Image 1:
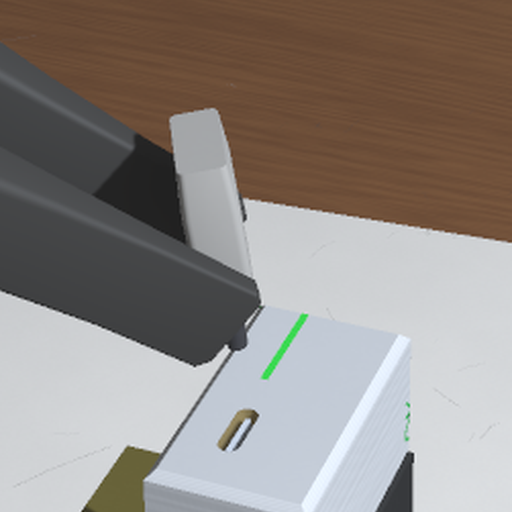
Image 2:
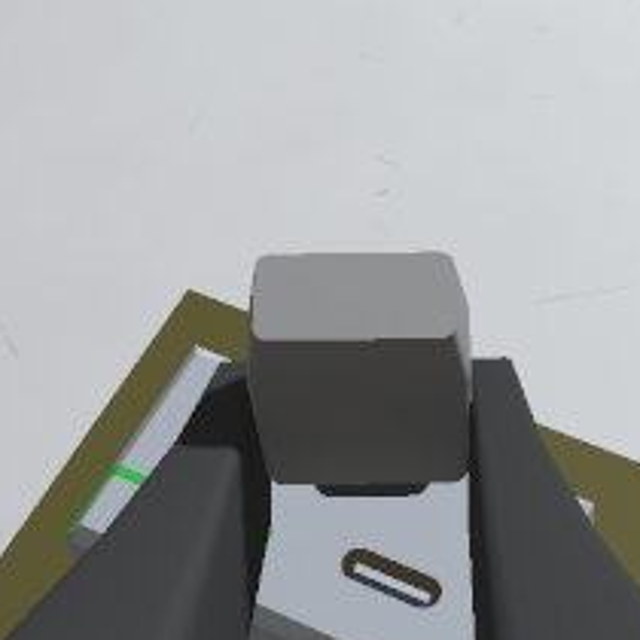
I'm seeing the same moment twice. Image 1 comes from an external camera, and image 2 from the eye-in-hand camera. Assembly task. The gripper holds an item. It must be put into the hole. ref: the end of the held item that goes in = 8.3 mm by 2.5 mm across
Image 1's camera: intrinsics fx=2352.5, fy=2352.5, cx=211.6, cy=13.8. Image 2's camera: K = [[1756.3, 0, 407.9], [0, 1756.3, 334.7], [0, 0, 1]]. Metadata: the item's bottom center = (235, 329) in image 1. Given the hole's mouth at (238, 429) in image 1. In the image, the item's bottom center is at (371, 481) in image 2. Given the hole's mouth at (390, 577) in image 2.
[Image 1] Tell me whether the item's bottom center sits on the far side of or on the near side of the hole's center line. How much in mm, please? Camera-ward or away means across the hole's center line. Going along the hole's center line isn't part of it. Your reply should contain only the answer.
0 mm
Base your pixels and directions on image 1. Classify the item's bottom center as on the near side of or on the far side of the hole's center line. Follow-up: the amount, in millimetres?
0 mm
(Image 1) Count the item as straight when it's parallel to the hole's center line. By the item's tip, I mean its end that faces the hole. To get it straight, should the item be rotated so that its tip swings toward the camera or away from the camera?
Toward the camera
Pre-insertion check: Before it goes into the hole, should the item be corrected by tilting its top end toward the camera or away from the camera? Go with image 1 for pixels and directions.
Its top end should be tilted 5° away from the camera.
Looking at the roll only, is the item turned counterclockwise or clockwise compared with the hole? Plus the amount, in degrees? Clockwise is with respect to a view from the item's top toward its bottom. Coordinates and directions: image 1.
27 degrees counterclockwise
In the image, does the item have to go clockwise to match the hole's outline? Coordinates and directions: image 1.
Yes.
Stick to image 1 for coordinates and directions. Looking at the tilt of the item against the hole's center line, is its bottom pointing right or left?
Right
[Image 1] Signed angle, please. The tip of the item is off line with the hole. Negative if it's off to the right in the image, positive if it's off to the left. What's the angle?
-8°
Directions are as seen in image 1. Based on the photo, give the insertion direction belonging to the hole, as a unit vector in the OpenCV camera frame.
[0.03, 0.88, 0.47]
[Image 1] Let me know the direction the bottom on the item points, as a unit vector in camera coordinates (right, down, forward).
[0.16, 0.83, 0.54]
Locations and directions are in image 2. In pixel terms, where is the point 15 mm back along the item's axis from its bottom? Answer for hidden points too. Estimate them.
(363, 392)
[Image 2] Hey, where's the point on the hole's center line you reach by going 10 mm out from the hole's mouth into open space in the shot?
(377, 515)
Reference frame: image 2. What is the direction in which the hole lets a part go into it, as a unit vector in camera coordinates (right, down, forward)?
[0.09, 0.57, 0.82]
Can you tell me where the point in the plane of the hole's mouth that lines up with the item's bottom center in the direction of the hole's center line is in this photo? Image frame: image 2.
(392, 577)
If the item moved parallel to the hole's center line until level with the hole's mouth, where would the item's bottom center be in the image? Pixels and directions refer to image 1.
(238, 430)
